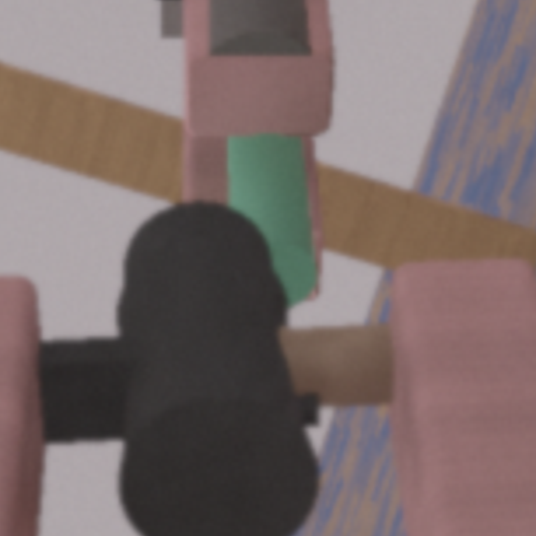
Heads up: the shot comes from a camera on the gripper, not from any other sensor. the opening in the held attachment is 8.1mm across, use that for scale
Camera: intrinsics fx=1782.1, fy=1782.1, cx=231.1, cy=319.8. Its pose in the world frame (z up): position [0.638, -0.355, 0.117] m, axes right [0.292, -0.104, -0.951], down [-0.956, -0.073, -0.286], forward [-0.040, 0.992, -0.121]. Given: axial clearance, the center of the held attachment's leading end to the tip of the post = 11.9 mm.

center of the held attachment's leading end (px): [197, 266]
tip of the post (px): [275, 276]
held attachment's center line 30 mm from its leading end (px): [218, 475]
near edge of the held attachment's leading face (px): [193, 199]
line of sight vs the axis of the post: 35 degrees
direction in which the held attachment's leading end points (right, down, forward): [-0.06, -0.49, 0.87]
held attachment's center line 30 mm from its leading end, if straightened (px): [202, 517]
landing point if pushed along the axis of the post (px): [196, 188]
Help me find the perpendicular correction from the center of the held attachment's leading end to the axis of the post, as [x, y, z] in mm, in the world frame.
[-5.3, 4.3, -9.4]
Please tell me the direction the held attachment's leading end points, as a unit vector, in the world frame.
[0.41, 0.91, 0.09]
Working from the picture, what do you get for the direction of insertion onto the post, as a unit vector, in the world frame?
[0.52, 0.85, 0.09]
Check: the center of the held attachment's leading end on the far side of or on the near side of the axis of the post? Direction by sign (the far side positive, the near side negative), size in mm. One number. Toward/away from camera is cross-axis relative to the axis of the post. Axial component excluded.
-9.6
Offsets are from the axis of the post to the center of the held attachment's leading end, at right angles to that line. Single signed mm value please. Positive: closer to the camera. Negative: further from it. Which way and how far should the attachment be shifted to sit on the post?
-9.6
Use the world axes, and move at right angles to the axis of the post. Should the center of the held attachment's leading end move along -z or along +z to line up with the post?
-z
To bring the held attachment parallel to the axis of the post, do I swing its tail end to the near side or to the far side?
far side
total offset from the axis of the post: 11.6 mm
